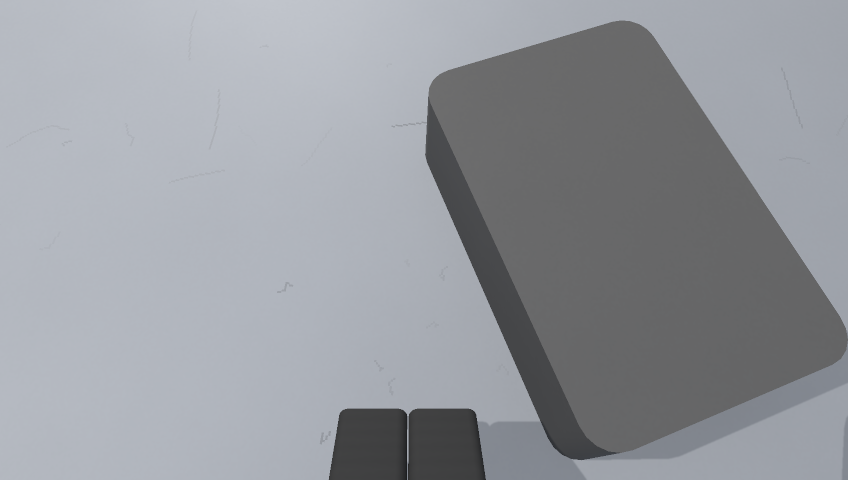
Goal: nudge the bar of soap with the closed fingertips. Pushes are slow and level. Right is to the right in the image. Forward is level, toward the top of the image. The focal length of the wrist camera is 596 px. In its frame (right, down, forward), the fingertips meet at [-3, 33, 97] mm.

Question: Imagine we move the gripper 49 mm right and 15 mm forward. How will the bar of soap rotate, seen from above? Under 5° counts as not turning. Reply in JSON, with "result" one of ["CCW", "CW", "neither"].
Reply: {"result": "CCW"}

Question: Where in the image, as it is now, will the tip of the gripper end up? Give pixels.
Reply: [686, 355]

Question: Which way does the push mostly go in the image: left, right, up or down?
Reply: right
